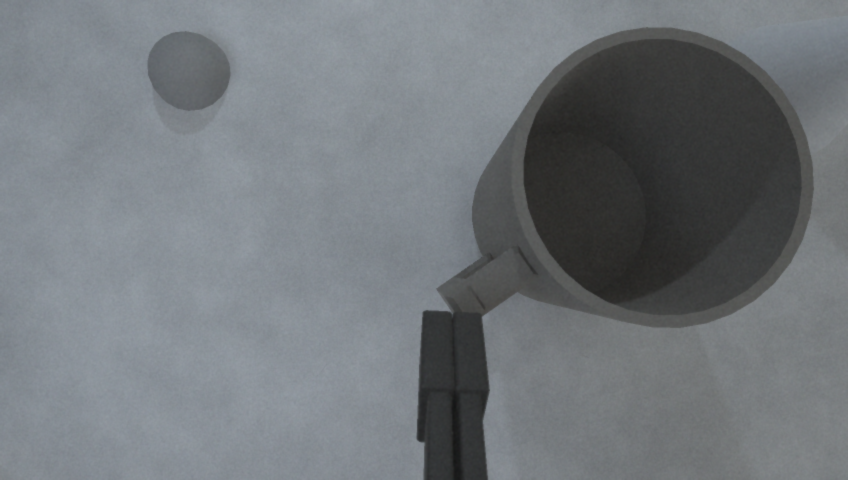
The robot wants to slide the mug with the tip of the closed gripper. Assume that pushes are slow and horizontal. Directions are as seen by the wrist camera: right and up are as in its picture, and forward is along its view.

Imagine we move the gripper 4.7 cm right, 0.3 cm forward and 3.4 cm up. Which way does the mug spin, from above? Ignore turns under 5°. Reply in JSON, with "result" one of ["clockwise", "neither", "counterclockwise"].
{"result": "neither"}

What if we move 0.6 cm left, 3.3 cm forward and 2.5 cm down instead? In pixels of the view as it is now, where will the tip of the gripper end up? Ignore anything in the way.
(427, 388)

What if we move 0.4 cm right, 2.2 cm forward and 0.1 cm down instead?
(457, 327)
